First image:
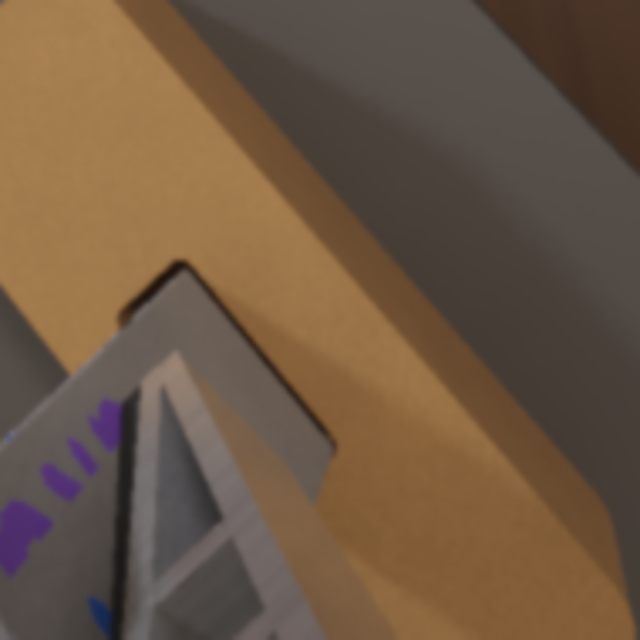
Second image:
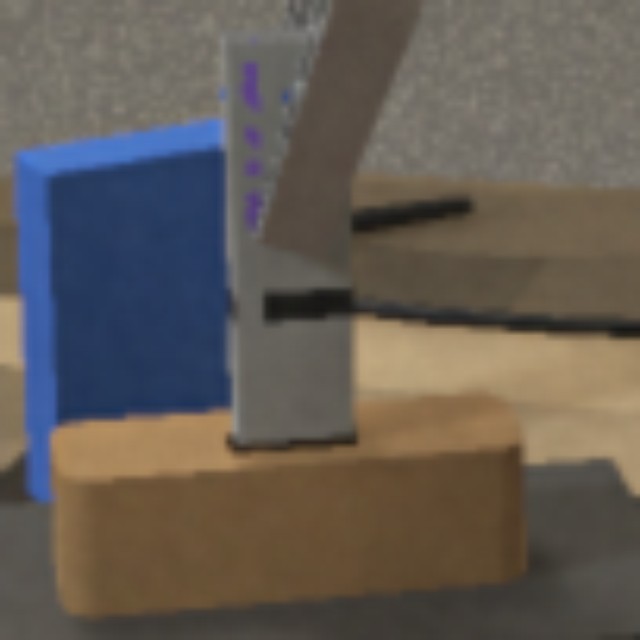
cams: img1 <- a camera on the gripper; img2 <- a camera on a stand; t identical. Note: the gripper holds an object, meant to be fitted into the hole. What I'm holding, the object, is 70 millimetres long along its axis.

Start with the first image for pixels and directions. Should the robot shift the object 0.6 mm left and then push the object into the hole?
Yes. It's already straight, so go ahead.
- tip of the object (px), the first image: (229, 385)
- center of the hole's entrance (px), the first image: (224, 382)
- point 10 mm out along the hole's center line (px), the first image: (205, 411)
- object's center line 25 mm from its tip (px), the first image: (176, 467)
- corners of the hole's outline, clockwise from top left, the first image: (110, 318), (181, 252), (343, 448), (268, 517)
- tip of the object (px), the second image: (294, 432)
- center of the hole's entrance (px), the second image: (292, 439)
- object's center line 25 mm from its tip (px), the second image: (290, 293)
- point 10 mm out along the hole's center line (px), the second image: (290, 384)
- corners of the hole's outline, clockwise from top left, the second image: (224, 434), (352, 424), (360, 444), (230, 454)
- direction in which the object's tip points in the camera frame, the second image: [0.00, 0.96, 0.29]
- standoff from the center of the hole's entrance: 1.0 mm
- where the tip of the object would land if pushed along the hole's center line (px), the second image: (294, 438)
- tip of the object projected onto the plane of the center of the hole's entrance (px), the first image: (231, 382)
